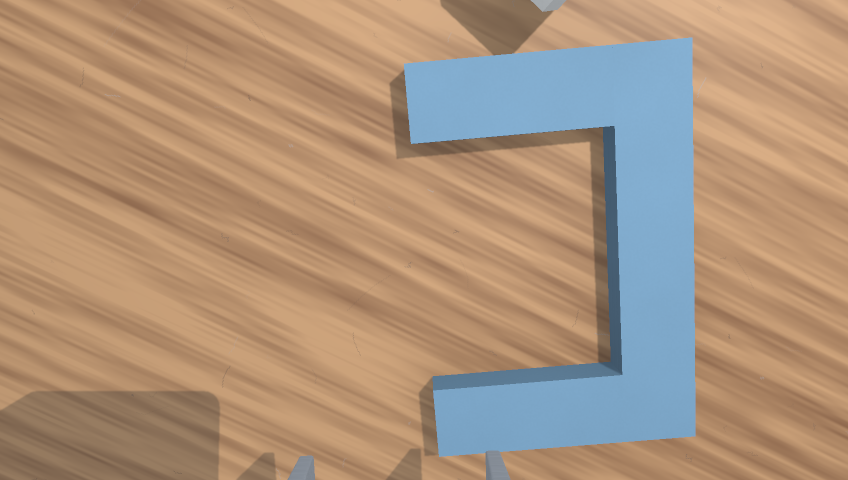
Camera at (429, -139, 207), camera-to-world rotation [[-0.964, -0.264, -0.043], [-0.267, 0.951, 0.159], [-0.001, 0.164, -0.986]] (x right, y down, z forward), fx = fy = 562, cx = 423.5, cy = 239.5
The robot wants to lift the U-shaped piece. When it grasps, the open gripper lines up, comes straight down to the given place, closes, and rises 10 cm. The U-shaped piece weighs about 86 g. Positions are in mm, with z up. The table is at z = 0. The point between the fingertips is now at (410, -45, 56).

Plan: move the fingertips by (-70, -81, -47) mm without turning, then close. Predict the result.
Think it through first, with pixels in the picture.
Open fingertips: (583, 251) and (723, 247)
Their height above the table: 9 mm
Way in: clear.
The fingers overlap it by 4 mm from their tips.
Width at the pads: 26 mm
Once gripped, the pads press on it head-on.
Weight: about 86 g
Center of mass: (583, 254), 23 mm horizontally from the middle of where it's gripped
The pads can hold that.
Answer: It's held firmly, and lifts cleanly.
